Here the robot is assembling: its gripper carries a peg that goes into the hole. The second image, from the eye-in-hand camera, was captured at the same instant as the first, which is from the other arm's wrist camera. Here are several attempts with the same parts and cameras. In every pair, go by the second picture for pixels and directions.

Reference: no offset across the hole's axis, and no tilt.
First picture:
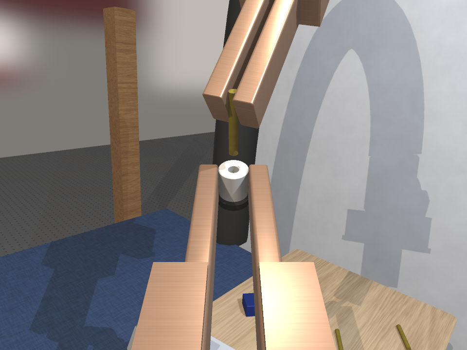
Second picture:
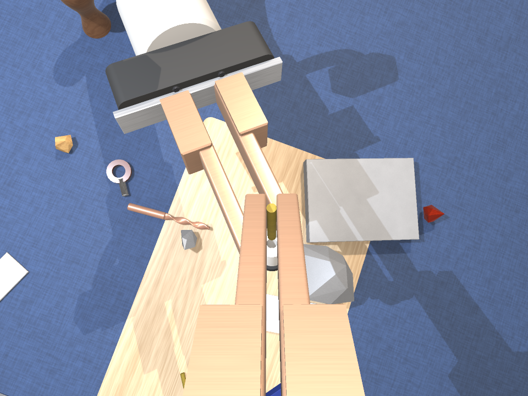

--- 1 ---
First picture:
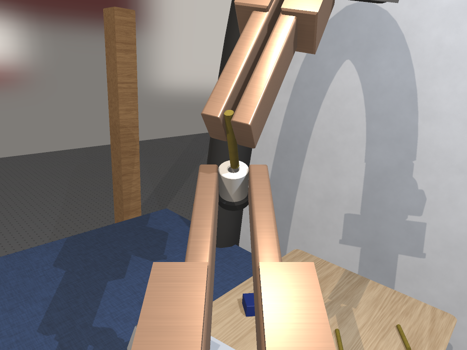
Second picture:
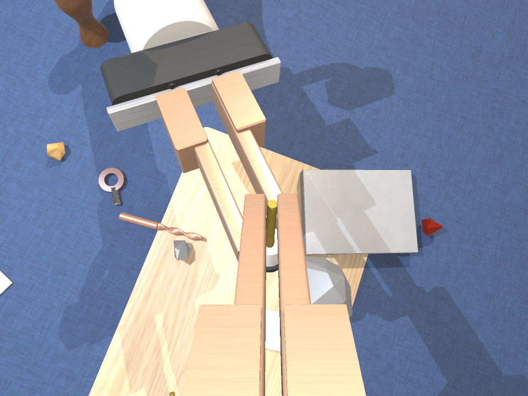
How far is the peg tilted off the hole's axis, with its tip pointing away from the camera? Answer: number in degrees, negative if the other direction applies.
-8
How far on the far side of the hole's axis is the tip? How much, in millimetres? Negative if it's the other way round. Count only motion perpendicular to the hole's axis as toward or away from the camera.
-2
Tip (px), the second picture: (269, 244)
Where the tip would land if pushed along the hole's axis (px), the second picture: (269, 244)

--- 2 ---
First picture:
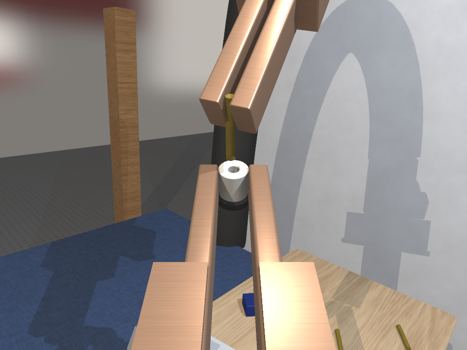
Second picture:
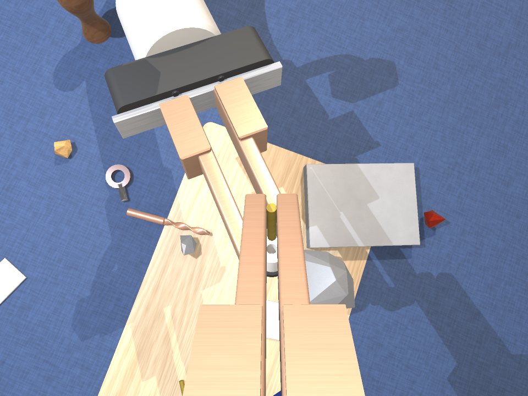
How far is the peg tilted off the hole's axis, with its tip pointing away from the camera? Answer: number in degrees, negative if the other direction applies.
0
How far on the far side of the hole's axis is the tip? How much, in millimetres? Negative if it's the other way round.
+3
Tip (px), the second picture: (271, 236)
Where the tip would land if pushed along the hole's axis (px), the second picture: (271, 243)

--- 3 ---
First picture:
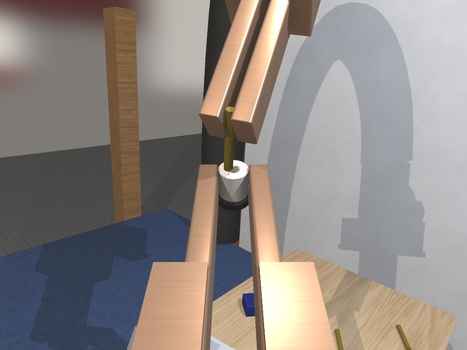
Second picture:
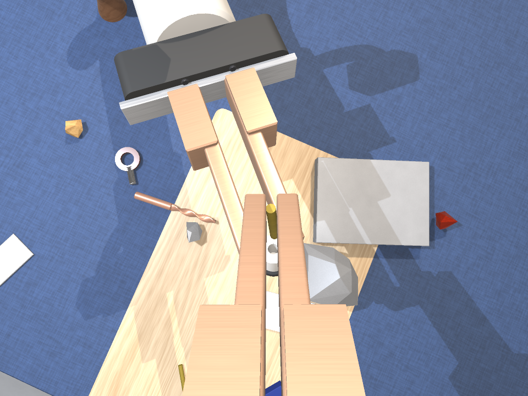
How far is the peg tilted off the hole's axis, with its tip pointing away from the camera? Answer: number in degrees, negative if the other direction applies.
0
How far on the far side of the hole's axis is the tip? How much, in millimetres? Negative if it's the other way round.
+7
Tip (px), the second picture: (274, 235)
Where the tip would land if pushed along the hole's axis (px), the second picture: (274, 238)

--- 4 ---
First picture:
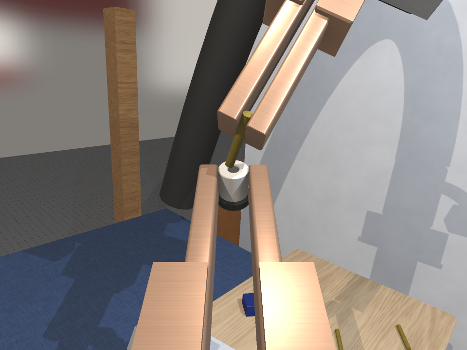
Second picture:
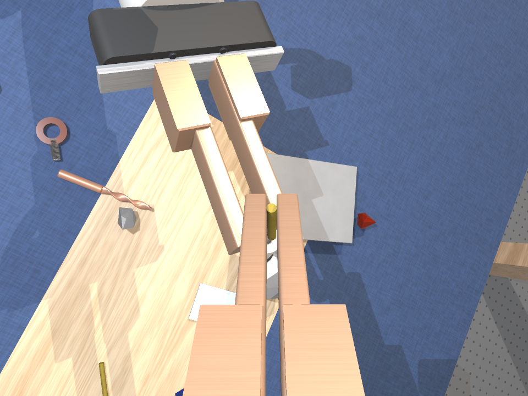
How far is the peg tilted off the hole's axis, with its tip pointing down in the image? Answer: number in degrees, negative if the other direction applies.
+2
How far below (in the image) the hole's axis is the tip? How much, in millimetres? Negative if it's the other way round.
-1
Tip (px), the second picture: (271, 236)
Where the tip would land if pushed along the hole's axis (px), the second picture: (270, 237)
